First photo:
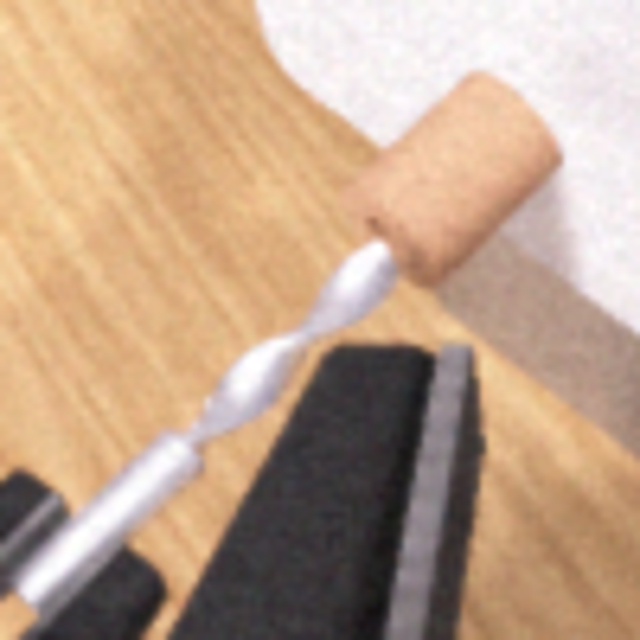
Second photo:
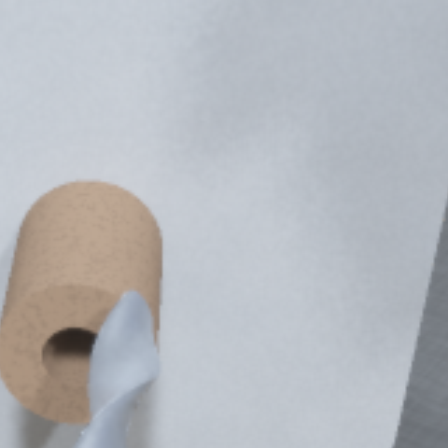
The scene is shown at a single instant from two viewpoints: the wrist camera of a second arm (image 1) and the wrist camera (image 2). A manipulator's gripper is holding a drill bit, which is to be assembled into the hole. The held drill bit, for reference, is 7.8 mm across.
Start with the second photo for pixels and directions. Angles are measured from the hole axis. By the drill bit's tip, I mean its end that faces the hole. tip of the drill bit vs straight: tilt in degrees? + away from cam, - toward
-8.5°
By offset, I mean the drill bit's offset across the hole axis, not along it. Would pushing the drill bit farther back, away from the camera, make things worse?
No
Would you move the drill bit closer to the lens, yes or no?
No
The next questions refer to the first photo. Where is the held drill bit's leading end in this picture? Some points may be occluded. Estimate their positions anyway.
[389, 259]
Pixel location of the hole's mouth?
[388, 239]
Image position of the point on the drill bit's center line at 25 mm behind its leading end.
[253, 385]
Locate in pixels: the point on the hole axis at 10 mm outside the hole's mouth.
[339, 287]
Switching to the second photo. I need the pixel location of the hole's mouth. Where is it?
[75, 357]
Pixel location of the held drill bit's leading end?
[136, 318]
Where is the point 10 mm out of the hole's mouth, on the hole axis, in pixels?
[69, 405]
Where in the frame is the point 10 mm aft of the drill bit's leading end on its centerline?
[123, 378]
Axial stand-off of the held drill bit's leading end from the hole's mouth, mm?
5.4 mm
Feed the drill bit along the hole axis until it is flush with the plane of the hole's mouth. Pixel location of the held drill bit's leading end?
[138, 293]
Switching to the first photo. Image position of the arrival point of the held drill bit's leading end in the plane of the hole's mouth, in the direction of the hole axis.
[416, 232]
